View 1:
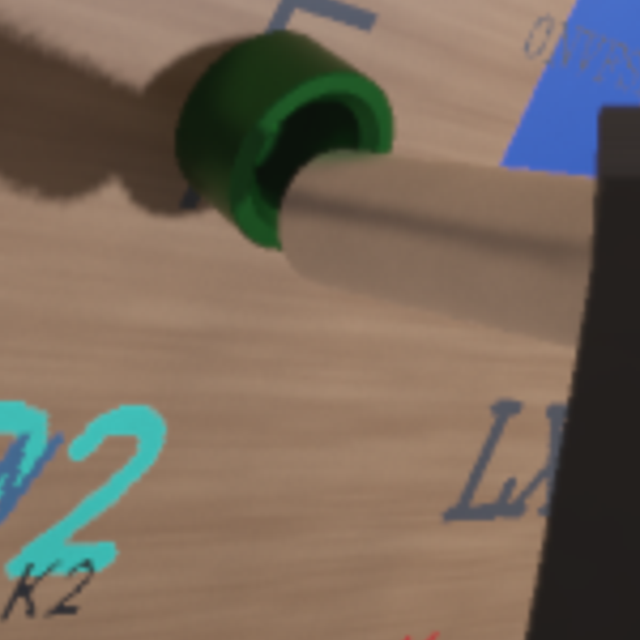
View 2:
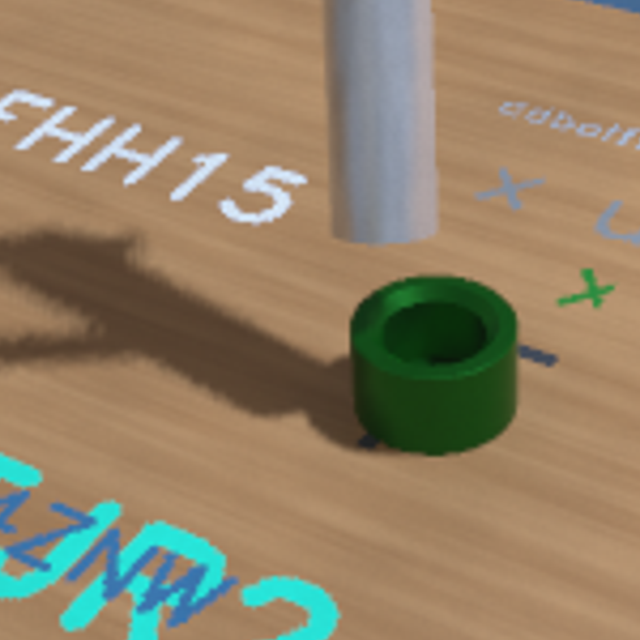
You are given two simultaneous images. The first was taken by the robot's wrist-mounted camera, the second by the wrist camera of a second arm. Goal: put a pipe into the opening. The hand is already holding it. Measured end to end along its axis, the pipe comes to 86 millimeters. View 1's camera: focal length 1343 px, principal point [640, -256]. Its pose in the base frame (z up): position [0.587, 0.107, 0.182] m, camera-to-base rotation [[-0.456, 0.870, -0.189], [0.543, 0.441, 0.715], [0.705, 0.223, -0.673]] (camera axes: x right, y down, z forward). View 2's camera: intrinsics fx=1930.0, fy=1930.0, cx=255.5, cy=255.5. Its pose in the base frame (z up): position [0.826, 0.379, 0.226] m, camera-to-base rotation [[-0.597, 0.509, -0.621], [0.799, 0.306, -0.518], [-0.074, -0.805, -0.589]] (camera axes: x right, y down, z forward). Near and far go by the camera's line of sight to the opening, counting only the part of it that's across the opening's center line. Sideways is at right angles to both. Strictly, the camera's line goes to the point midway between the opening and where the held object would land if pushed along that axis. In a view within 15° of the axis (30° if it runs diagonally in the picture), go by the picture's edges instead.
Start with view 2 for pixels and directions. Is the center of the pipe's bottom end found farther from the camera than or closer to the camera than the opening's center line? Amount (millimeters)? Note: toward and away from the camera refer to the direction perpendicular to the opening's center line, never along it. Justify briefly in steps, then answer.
View 2: tip at [384, 231], opening at [433, 323]
View 1: tip at [337, 216], opening at [317, 161]
Let g be the gap along the axis, d the offset away from view 2's camera, and s the offset to the right in view 2
s ≈ -7.2 mm
In view 2 it looks 14.5 mm out along the axis: 0.78 g + 0.62 d + 0.01 s = 14.5
In view 1 it looks 6.5 mm out along the axis: 0.69 g - 0.54 d + 0.47 s = 6.5
Solving: g = 16.5 mm, d = 2.8 mm
Answer: farther, 2.8 mm

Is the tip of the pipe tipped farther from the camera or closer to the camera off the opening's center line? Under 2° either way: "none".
closer

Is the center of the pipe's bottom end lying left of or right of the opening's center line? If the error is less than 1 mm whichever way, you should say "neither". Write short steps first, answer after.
Tip at [384, 231], opening at [433, 323]
Gap along the axis ≈ 16.5 mm
Pushed straight in, it lands at [387, 314]
Its miss has a component of 45.3 px left
Scale that way ≈ 6.26 px/mm
Offset = 45.3 / 6.26 = 7.2 mm
Answer: left

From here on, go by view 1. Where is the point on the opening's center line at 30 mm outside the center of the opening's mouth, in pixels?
[445, 263]

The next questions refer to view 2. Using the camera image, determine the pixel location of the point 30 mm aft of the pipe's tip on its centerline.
[377, 39]

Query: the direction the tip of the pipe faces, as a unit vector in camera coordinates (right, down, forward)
[0.05, 0.97, 0.24]

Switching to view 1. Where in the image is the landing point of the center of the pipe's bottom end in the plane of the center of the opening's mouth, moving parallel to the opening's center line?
[271, 162]

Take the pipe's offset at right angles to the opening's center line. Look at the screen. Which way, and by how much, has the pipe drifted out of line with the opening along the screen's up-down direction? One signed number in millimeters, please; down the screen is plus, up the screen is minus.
+3.8 mm
